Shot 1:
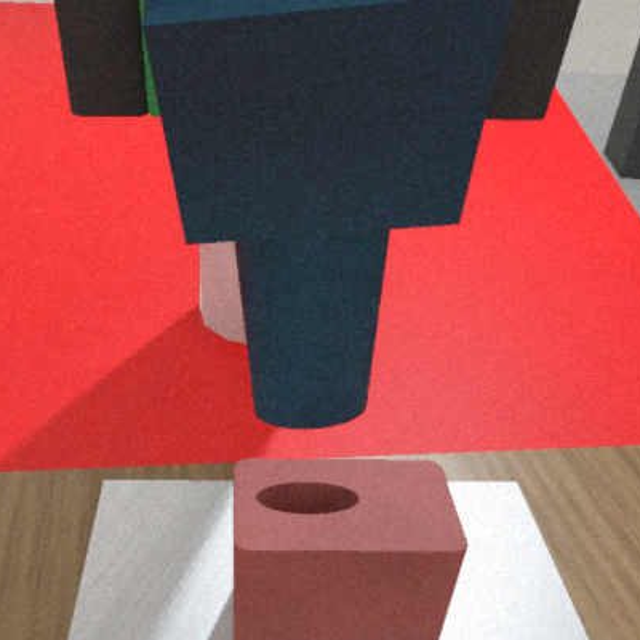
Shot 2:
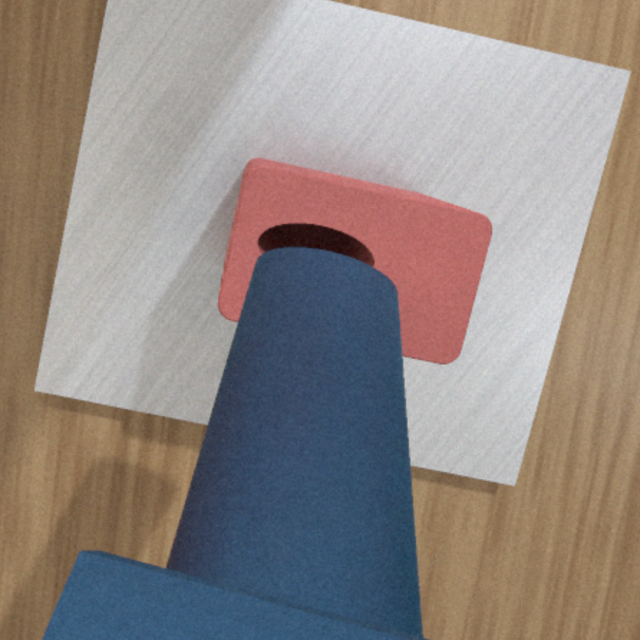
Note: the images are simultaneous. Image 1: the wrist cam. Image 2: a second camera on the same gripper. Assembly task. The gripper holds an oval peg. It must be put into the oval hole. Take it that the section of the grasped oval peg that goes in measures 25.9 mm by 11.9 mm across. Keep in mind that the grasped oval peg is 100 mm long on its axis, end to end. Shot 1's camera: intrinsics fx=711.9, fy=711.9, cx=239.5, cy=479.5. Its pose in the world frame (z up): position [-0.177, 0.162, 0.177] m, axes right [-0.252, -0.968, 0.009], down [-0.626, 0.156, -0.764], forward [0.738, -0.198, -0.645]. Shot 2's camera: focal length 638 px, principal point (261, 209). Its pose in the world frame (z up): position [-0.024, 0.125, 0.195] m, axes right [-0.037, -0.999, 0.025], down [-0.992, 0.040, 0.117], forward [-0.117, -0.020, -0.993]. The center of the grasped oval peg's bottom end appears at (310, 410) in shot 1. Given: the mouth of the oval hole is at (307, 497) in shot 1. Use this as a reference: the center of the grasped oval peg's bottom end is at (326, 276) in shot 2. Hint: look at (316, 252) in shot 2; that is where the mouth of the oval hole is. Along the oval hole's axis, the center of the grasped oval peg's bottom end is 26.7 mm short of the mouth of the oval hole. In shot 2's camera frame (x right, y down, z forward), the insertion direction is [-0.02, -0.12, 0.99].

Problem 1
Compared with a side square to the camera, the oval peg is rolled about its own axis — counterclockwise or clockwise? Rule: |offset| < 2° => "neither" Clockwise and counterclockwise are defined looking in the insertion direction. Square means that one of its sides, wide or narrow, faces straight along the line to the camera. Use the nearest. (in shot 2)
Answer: Clockwise
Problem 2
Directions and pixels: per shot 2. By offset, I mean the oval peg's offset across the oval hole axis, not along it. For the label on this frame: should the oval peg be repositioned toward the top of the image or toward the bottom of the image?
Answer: Bottom
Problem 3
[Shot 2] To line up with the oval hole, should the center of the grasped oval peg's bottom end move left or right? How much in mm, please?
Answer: Right, 1.1 mm
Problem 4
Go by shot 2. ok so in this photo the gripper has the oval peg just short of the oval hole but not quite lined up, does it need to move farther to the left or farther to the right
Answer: farther to the right
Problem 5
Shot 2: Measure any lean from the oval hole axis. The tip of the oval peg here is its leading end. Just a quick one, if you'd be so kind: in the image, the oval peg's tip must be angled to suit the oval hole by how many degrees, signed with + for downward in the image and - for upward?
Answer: +20°
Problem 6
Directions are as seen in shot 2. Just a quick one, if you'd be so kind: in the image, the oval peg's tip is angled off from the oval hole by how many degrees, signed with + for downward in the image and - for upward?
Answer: -20°
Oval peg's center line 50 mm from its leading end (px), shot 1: (311, 249)
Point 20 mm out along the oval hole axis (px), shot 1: (313, 434)
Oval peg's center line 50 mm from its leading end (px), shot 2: (300, 522)
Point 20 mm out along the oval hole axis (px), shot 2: (327, 272)
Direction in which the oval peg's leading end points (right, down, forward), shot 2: [0.15, -0.45, 0.88]
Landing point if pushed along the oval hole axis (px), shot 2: (311, 249)
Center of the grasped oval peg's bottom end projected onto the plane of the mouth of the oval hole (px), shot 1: (302, 496)
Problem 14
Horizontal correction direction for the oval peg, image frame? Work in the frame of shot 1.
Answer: right
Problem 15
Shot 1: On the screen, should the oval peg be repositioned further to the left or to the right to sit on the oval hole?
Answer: It should be repositioned further to the right.
